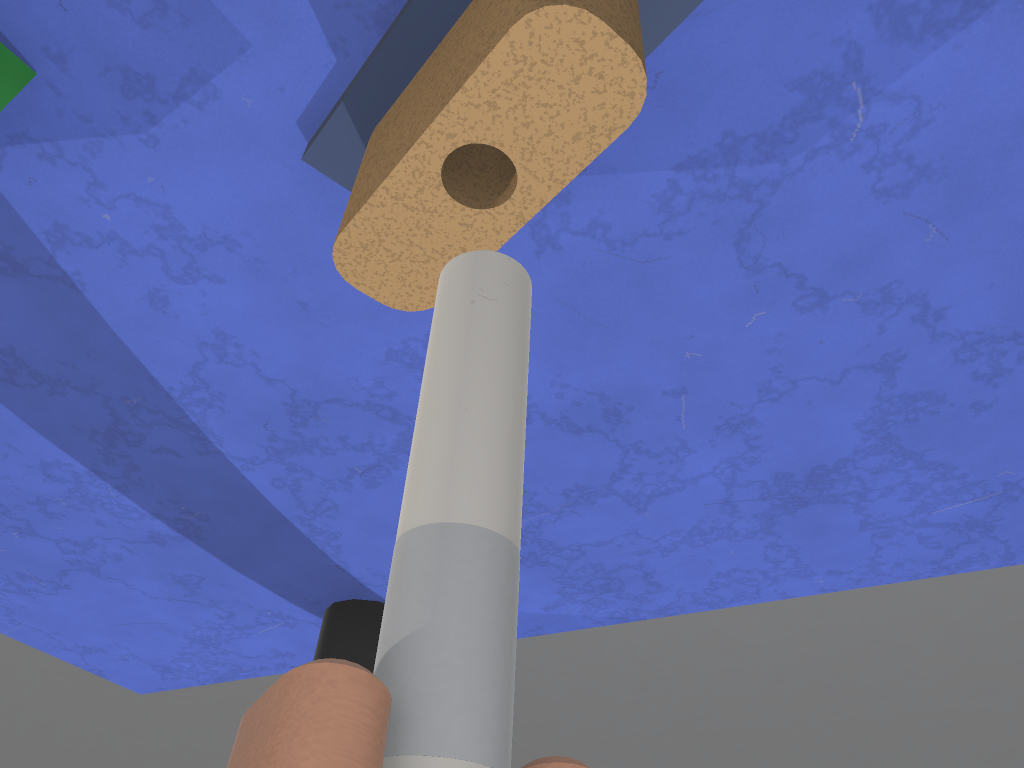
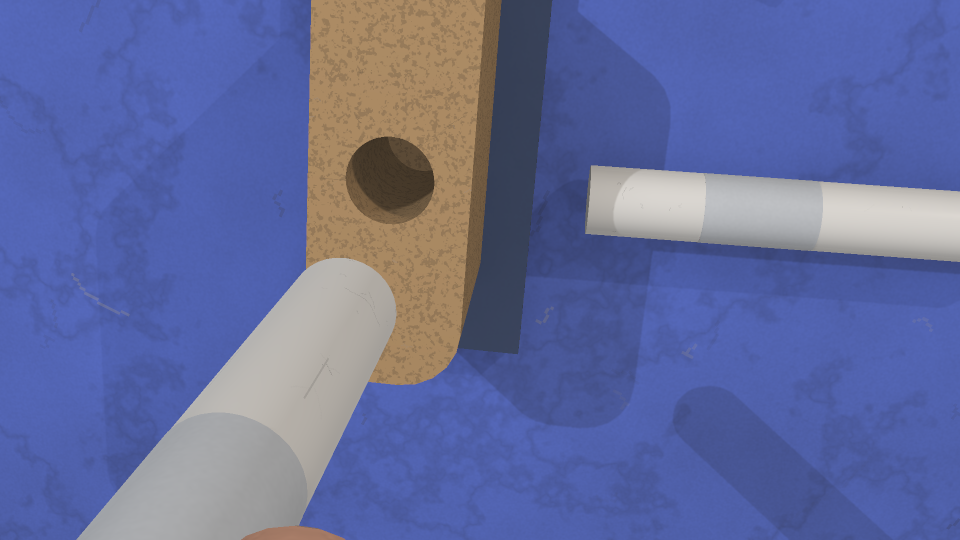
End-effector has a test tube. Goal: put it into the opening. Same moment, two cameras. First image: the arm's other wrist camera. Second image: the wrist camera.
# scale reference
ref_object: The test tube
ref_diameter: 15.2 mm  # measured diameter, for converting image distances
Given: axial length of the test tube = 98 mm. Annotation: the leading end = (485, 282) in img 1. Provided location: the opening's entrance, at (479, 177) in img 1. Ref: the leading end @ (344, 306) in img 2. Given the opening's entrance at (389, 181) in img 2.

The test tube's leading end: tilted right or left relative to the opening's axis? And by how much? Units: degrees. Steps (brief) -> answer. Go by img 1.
Leading end at (485, 282)
50 mm back along its center line: (456, 561)
If it were straight, that would be at (451, 559)
The difference has a component of 5.3 px right
At about 8.31 px/mm, that's 5.3 / 8.31 = 0.6 mm
Its tail end leans asin(0.6 / 50) = 1° that way, so its leading end points left
Answer: 1° left
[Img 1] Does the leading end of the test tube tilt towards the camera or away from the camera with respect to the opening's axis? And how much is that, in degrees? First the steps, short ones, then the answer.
If it were straight, the test tube would be seen about 42° from end-on
It's seen about 42° from end-on
Its tail end leans 42 - 42 = 0°
Answer: 0°
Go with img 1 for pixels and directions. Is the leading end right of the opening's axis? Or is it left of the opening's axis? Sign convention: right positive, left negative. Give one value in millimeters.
3.8
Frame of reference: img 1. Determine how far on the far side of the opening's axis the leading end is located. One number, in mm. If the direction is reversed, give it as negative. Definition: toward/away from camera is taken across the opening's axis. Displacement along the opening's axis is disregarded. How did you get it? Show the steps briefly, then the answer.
Img 1: leading end at (485, 282), opening at (479, 177)
Img 2: leading end at (344, 306), opening at (389, 181)
Let g be the gap along the axis, d the offset away from img 1's camera, and s the offset to the right in img 1
s ≈ 3.8 mm
In img 1 it looks 16.2 mm out along the axis: 0.56 g + 0.83 d - 0.02 s = 16.2
In img 2 it looks 5.4 mm across the axis (right is positive): -0.9 d - 0.44 s = 5.4
Solving: g = 40.7 mm, d = -7.9 mm
Answer: -7.9
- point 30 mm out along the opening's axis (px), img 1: (464, 273)
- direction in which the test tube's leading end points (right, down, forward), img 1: [0.05, -0.75, 0.65]
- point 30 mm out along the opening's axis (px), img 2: (355, 226)
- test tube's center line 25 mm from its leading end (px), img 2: (296, 380)
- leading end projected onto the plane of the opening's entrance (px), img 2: (392, 228)
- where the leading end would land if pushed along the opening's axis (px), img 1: (502, 146)
